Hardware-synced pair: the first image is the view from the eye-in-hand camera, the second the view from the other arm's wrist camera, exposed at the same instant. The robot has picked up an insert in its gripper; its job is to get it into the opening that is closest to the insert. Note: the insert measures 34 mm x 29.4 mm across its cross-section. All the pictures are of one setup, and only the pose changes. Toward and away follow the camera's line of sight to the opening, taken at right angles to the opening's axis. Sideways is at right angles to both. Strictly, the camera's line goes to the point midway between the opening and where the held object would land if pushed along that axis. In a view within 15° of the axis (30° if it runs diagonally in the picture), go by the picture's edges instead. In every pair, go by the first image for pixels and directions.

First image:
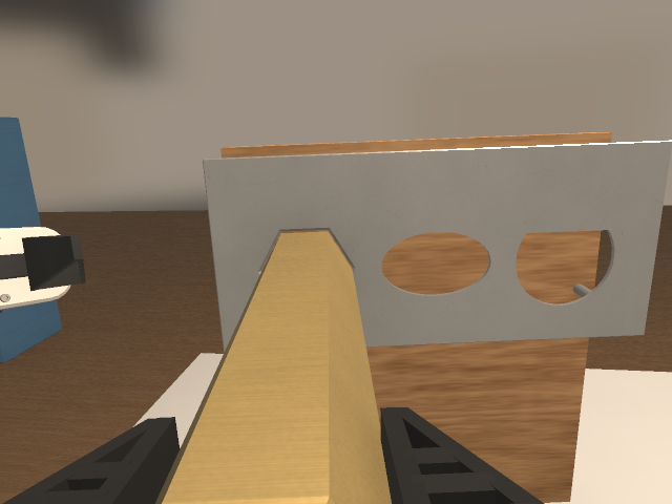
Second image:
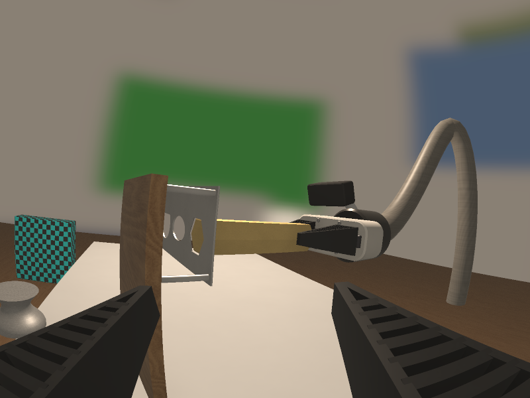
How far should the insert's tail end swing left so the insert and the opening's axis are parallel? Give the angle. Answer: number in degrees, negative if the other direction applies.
0.0

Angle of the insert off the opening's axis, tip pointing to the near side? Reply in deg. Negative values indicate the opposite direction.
0.0

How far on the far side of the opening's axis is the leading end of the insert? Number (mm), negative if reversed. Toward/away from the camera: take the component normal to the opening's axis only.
0.0

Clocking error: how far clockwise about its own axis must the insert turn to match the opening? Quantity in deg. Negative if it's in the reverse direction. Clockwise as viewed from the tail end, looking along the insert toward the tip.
0.0

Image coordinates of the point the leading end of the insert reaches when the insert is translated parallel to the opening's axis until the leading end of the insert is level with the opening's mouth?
(306, 269)

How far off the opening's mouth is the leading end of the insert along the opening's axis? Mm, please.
0.1 mm

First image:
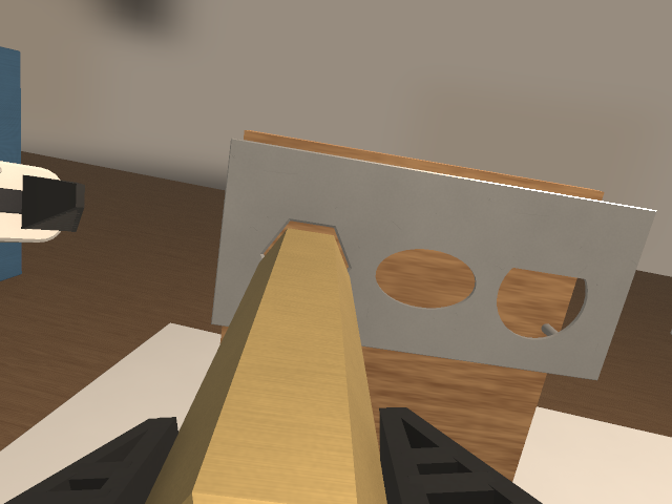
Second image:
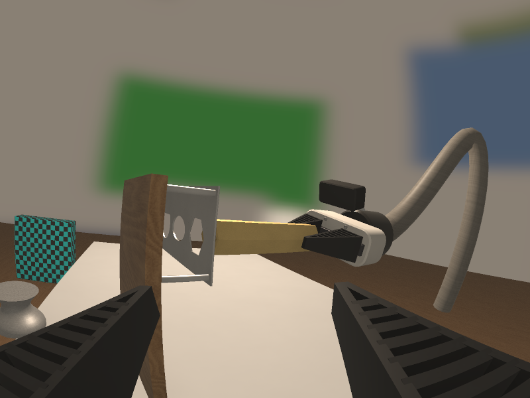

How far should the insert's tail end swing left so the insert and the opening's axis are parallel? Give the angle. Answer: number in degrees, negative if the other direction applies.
0.4

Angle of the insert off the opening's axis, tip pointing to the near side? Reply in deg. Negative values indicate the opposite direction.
0.2

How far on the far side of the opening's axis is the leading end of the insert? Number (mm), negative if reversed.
0.1

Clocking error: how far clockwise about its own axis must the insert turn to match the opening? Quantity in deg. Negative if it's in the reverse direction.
0.0

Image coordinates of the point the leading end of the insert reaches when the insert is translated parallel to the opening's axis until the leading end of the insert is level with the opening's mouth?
(306, 261)

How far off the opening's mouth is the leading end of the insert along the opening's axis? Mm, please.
10.2 mm

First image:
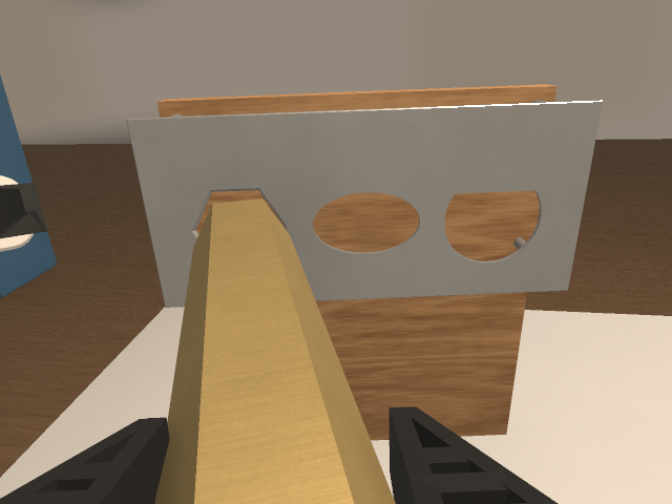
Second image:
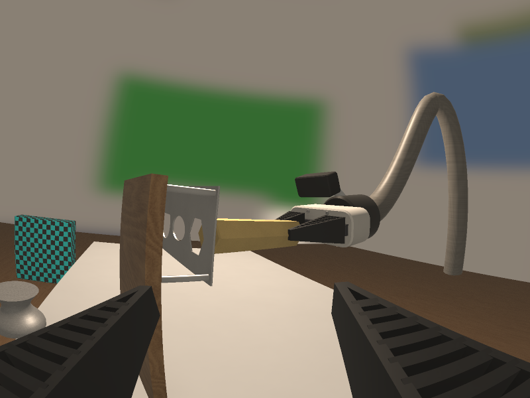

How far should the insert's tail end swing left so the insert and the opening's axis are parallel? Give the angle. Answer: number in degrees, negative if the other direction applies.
10.0

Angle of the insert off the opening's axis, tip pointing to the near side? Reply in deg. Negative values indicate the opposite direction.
-6.0

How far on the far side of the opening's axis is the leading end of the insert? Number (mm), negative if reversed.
-1.6

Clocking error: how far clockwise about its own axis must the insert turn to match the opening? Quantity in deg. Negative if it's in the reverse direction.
0.0

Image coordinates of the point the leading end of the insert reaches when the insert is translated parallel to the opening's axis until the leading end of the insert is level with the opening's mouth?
(247, 228)

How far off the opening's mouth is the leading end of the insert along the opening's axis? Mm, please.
11.2 mm

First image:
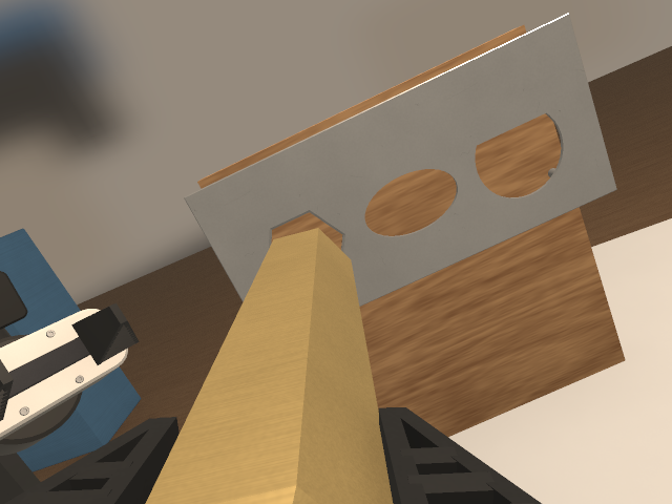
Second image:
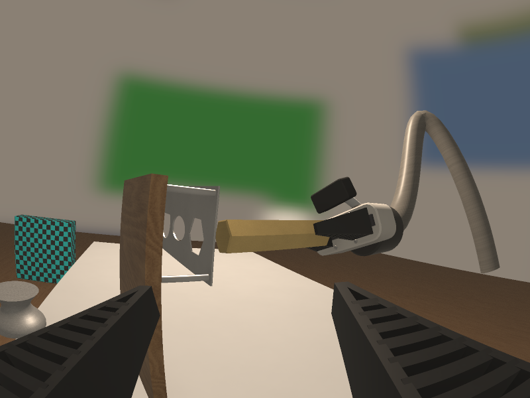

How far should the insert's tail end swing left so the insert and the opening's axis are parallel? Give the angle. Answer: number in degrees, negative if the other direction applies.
-3.0

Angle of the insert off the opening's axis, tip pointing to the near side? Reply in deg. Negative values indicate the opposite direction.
-1.2

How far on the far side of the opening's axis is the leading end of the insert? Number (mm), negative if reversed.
0.0

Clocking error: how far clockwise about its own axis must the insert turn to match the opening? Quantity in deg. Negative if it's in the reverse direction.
-10.4

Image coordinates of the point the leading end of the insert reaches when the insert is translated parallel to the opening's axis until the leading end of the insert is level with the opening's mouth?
(306, 252)

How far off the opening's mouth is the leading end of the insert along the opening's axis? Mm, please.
23.7 mm
